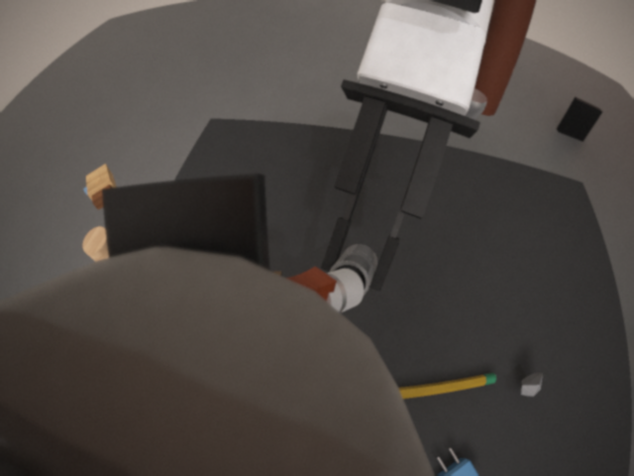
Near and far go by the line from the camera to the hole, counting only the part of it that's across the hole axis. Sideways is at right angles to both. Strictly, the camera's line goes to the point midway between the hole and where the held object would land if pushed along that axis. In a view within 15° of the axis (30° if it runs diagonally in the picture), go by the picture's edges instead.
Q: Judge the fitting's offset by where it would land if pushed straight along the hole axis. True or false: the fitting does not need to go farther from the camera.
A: False

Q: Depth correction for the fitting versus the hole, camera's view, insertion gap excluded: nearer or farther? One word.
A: farther

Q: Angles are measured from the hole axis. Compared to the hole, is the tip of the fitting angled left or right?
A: Right.

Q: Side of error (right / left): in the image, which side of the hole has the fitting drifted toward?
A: Right

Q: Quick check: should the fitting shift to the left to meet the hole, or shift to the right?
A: It should shift to the left.
